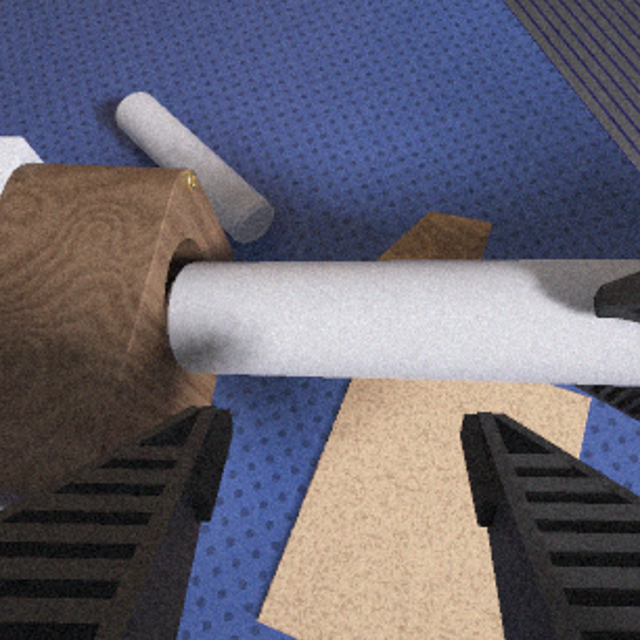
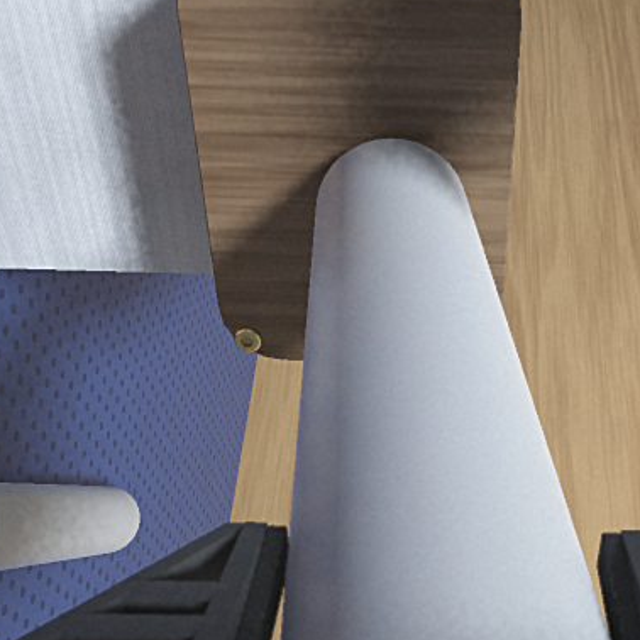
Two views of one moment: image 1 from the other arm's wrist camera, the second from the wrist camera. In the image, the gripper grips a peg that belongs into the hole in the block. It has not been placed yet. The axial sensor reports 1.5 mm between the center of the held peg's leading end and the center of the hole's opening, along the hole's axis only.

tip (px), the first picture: [188, 317]
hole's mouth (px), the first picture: [187, 293]
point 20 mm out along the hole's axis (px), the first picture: [265, 298]
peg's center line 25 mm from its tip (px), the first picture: [284, 318]
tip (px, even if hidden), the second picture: [391, 208]
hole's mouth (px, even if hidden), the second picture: [394, 236]
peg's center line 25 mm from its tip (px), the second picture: [398, 267]
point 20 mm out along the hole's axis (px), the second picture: [386, 284]
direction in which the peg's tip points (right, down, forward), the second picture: [-0.12, -0.53, 0.84]
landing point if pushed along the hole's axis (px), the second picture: [392, 205]
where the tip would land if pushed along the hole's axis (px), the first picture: [182, 317]

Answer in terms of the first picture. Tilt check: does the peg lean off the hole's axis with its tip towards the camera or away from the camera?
away

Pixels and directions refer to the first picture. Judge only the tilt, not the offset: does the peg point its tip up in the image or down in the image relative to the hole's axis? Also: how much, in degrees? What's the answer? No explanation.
3 degrees down

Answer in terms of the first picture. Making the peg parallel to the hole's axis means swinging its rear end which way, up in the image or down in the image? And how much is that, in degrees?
3 degrees down

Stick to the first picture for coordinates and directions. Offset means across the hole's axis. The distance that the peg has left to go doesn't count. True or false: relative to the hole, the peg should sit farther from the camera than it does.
True

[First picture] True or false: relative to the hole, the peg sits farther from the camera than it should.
False

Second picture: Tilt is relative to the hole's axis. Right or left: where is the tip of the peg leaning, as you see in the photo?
left
